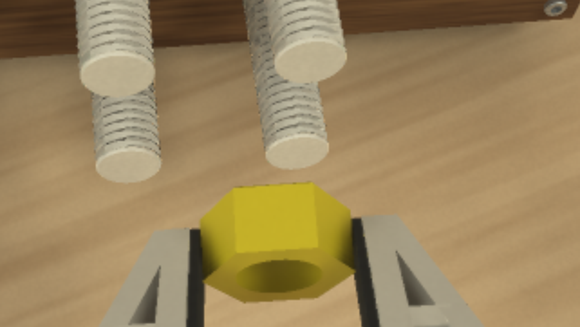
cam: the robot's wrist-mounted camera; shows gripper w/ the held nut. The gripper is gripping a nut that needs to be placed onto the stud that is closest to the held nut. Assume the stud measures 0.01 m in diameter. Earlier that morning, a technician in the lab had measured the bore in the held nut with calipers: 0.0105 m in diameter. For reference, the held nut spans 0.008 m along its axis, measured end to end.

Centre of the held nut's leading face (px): (274, 212)
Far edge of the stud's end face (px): (313, 83)
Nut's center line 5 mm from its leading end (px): (277, 250)
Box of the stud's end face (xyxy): [274, 40, 347, 84]
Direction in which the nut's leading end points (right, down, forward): [-0.05, -0.90, 0.43]
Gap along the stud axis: 21 mm
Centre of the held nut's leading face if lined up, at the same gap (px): (335, 201)
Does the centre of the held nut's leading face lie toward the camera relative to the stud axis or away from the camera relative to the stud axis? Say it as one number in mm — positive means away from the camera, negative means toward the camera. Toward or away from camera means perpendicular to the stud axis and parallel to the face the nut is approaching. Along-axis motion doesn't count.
0
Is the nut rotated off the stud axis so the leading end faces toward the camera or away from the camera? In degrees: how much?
Toward, 2 degrees
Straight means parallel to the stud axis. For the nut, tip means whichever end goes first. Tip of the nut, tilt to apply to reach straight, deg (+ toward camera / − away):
-2°
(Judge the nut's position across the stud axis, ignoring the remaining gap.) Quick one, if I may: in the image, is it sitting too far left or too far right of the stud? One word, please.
left
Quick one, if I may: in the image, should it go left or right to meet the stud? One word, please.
right
